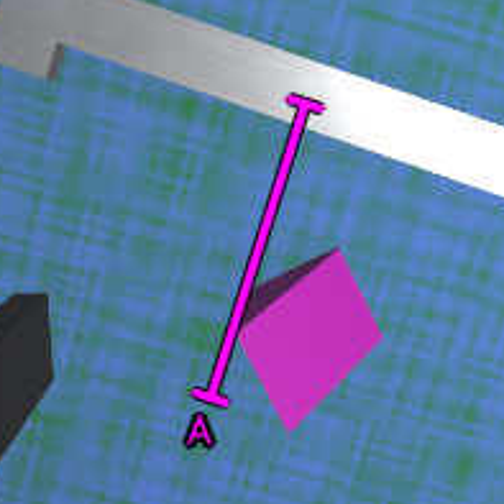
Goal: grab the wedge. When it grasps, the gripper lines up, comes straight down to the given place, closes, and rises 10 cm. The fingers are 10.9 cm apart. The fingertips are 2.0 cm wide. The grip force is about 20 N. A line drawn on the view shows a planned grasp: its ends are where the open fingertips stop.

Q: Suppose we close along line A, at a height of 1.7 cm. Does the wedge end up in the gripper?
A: No.
